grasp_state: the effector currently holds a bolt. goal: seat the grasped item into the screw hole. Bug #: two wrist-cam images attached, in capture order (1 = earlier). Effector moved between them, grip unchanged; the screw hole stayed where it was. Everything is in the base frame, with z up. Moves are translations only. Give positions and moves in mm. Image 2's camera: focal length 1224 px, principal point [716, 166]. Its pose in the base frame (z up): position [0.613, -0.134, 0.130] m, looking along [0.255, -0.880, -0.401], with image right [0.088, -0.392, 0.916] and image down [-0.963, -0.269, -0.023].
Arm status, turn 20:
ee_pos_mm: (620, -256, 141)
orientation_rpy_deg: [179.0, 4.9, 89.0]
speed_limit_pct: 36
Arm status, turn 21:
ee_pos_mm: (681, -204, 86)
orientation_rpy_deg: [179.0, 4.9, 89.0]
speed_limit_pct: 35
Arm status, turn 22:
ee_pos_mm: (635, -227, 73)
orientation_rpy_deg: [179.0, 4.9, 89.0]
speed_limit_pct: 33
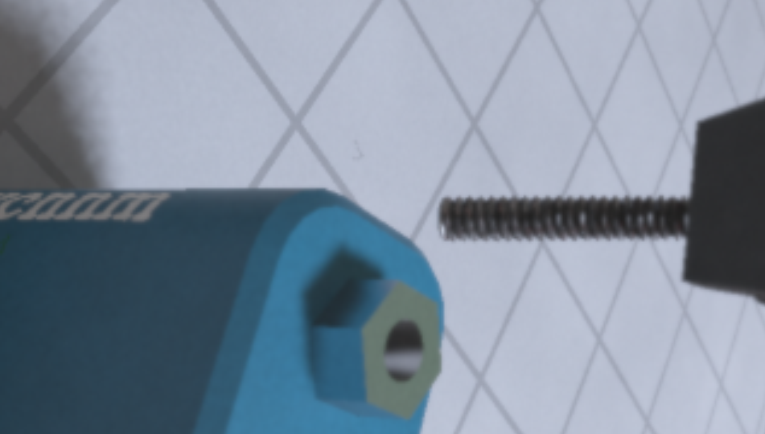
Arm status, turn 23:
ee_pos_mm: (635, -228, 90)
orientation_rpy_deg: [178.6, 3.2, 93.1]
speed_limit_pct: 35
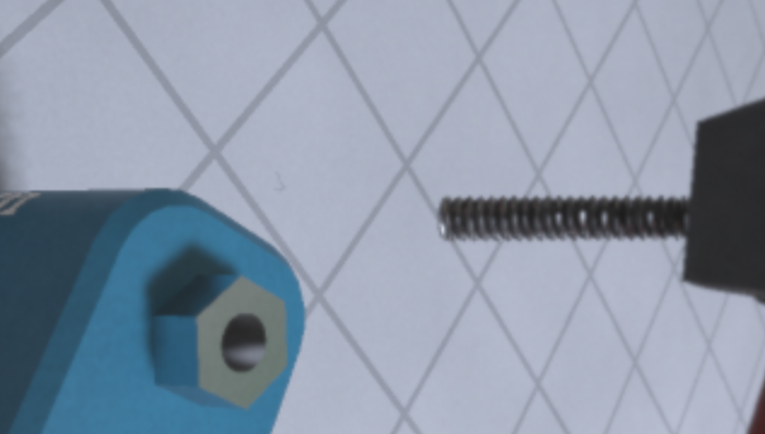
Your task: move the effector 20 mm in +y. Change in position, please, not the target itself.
(0, 20, 0)
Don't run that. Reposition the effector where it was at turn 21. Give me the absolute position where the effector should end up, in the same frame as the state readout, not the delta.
(681, -204, 86)
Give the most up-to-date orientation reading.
[178.6, 3.2, 93.1]
